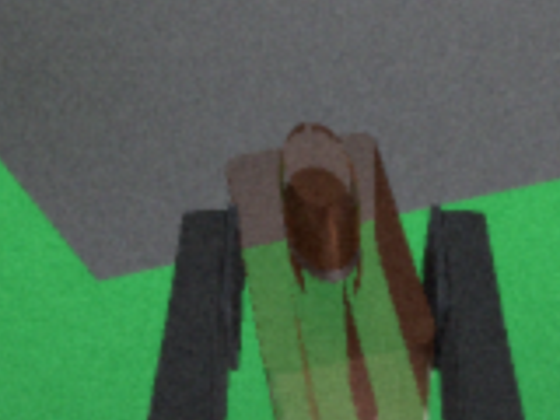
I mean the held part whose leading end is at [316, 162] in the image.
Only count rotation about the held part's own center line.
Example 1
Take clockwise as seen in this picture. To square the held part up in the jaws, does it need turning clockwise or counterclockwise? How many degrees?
clockwise, 12 degrees
